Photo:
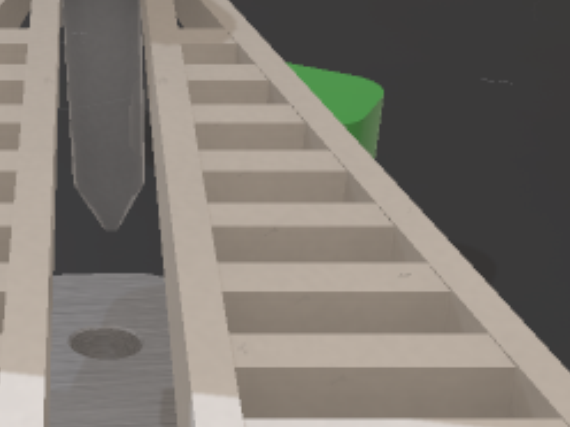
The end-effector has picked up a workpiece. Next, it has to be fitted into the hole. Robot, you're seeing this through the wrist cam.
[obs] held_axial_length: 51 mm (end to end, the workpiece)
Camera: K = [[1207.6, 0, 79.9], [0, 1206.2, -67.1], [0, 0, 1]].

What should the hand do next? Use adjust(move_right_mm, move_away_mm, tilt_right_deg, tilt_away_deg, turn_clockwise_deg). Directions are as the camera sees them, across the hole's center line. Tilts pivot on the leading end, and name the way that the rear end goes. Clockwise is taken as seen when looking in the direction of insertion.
adjust(-0.4, 4.4, 2, 24, 0)
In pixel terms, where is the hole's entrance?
(106, 341)
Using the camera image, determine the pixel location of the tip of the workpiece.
(111, 224)
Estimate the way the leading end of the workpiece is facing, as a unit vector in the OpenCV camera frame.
[0.04, 0.86, 0.51]
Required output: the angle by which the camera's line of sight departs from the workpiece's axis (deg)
46
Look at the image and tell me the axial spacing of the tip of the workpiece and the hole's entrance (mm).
16.4
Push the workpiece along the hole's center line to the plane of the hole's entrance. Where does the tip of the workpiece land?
(109, 358)
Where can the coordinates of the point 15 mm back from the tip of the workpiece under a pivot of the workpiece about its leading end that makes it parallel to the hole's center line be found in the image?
(112, 99)
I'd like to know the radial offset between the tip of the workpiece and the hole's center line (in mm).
4.4
